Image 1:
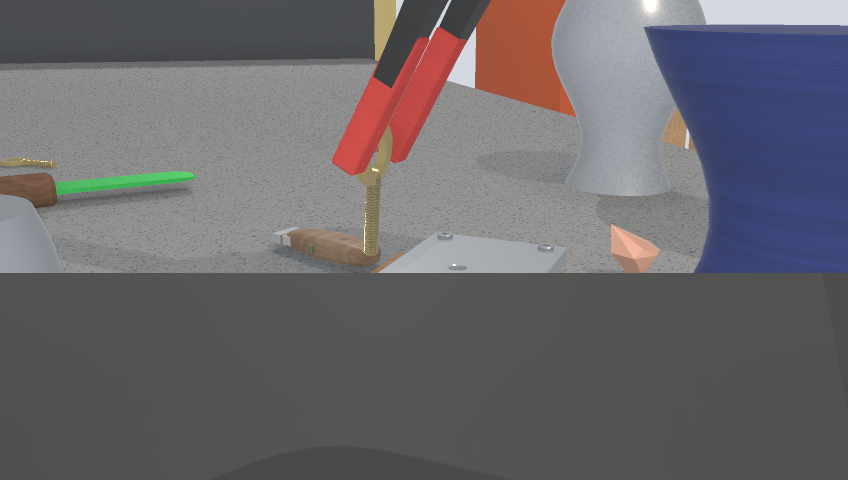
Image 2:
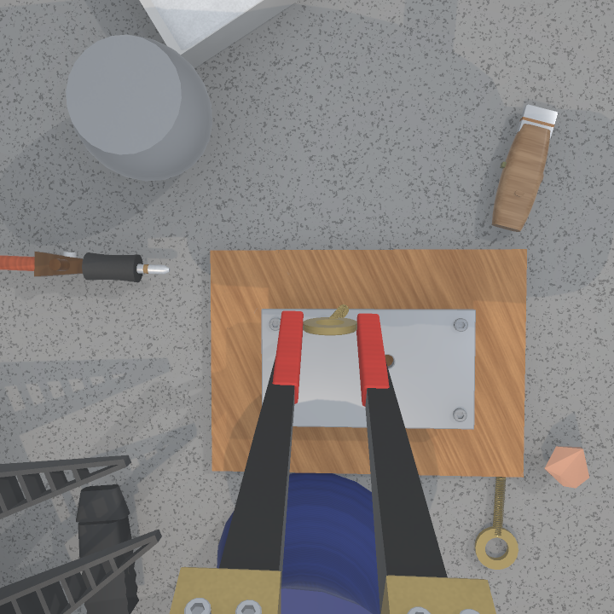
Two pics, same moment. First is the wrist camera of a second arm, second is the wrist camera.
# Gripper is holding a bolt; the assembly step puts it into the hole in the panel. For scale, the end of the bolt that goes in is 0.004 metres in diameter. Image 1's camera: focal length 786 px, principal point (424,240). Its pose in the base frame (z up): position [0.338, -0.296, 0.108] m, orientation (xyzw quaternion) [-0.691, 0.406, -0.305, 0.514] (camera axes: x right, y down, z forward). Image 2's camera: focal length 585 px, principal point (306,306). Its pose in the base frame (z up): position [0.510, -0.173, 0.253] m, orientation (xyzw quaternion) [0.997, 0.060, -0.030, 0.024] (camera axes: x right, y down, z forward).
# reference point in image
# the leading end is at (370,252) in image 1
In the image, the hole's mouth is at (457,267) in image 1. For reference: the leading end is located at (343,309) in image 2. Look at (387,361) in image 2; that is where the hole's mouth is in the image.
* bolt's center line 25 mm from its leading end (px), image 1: (374,168)
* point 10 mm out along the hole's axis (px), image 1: (457,233)
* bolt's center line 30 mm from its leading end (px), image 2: (329,326)
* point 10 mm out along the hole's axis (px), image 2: (389,365)
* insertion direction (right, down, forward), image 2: [0.06, -0.04, 1.00]
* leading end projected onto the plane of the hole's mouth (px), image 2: (343,308)
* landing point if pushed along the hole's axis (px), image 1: (371,275)

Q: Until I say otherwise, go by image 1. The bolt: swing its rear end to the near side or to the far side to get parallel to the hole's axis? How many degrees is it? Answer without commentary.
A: far side, 11 deg

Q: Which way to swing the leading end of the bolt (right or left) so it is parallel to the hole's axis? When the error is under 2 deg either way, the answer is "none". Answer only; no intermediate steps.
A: right

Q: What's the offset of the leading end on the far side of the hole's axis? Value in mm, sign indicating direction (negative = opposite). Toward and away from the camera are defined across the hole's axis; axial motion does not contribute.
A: -7

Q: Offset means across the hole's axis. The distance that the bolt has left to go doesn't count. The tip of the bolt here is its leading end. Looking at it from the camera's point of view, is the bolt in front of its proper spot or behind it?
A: front

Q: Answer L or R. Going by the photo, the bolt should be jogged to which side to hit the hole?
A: R

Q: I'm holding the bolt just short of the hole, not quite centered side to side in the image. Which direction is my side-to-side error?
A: Leftward.
